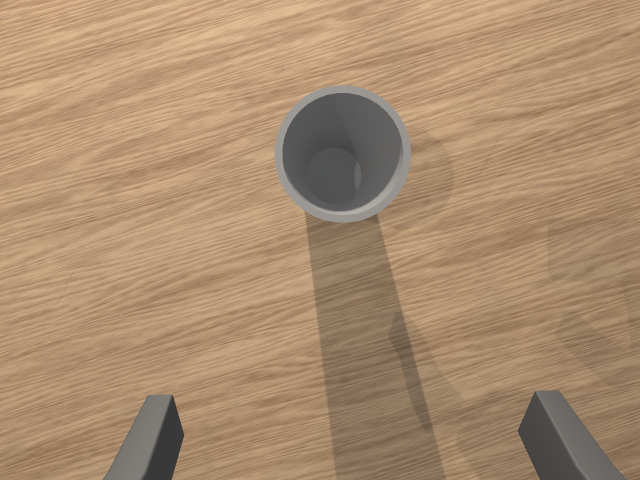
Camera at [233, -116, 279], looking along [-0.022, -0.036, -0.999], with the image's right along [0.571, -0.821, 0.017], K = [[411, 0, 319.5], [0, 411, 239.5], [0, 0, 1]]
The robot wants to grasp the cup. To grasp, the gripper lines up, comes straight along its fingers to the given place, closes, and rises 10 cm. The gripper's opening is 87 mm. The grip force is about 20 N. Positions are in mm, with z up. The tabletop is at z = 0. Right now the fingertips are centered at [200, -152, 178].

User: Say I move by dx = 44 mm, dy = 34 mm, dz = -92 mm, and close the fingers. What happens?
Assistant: It slips out of the fingers as they lift.

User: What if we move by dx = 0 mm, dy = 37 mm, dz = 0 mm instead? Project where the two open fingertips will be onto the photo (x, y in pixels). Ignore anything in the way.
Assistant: [52, 332] and [405, 329]
